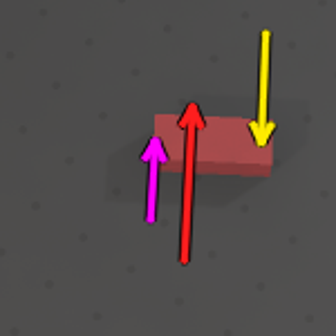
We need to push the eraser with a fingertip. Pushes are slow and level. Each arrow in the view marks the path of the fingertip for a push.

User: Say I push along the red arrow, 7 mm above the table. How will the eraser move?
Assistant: It slides, and turns clockwise by about 55° (seen from above).

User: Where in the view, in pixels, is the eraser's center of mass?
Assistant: (213, 145)

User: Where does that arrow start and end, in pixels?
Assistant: From (184, 260) to (192, 107)
